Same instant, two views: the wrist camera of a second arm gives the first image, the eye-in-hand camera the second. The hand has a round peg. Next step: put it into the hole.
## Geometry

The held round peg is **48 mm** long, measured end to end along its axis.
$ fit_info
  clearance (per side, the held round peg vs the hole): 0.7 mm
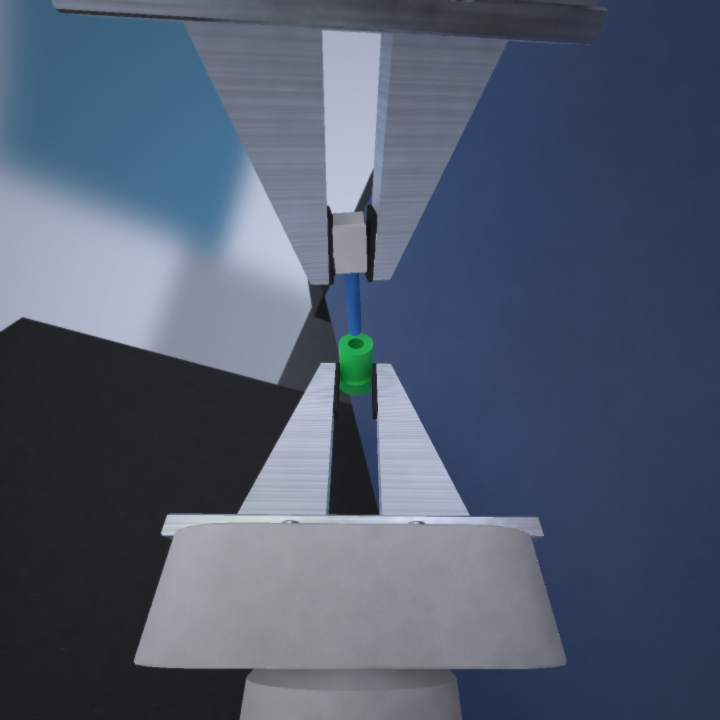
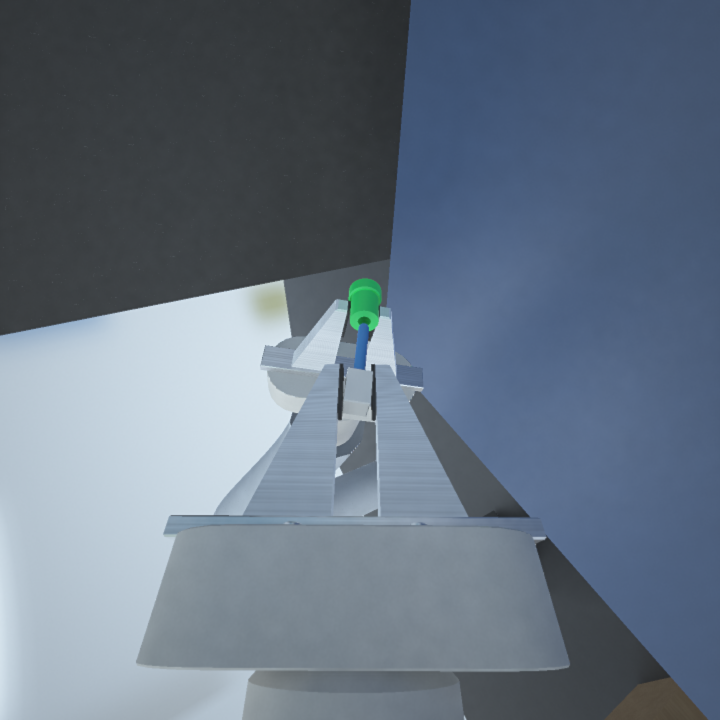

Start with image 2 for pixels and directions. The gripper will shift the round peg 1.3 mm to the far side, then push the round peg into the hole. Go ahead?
No. Swing the round peg's rear end 3° right, pivoting on its tip. Then make that move, and guide it straight in.
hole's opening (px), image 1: (356, 343)
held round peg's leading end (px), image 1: (355, 334)
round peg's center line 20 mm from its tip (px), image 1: (352, 293)
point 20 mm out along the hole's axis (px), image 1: (356, 303)
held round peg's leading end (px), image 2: (364, 325)
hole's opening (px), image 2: (364, 321)
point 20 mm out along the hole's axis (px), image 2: (363, 351)
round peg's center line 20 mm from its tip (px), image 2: (360, 356)
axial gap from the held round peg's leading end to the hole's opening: 3.9 mm
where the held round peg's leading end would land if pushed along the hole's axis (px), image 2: (364, 319)
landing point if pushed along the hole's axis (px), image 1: (355, 341)
